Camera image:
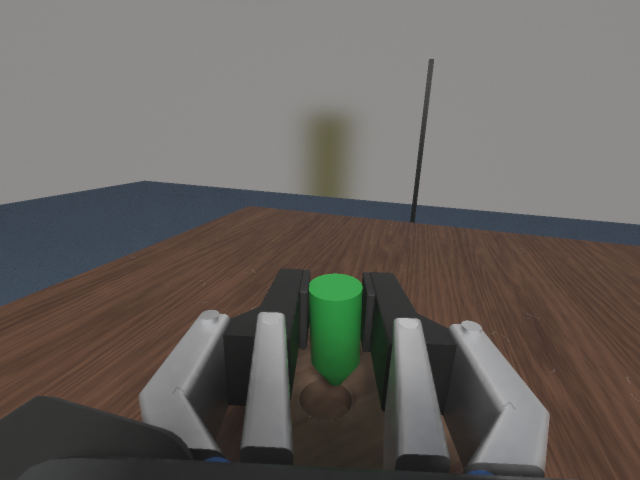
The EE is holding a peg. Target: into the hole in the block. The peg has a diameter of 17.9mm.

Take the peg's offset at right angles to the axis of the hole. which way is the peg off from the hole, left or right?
right
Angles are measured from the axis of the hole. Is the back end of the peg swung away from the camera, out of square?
No
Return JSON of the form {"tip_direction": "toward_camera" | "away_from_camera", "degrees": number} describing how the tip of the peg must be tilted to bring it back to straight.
{"tip_direction": "toward_camera", "degrees": 3.7}
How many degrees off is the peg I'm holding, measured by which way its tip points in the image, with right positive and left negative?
2.5°
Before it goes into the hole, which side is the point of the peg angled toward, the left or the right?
It's angled toward the right.
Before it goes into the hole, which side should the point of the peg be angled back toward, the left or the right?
It should be angled back toward the left.
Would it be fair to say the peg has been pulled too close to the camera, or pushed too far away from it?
pushed
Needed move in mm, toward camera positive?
5.7 mm
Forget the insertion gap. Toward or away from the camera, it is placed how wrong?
Too far away from the camera
